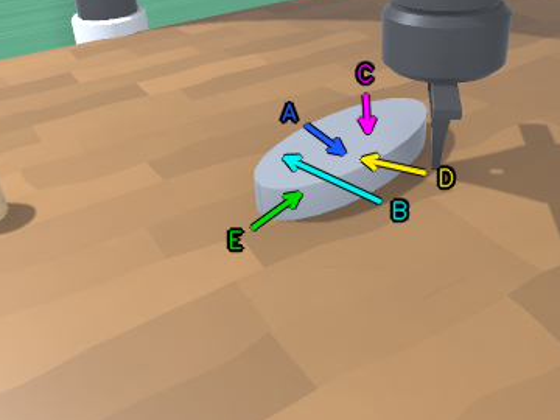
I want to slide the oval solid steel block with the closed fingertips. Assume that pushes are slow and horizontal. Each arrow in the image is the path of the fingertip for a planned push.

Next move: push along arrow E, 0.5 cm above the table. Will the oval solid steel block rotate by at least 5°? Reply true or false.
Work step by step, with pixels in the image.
The push goes from (253, 227) to (298, 194).
In the image, it goes mostly right.
The center of mass is at (347, 151). Projected to the push's height, it's at (347, 159).
The push's line passes through the center of mass.
Pushing right, through the center of mass, slides it with almost no turn.
Answer: false
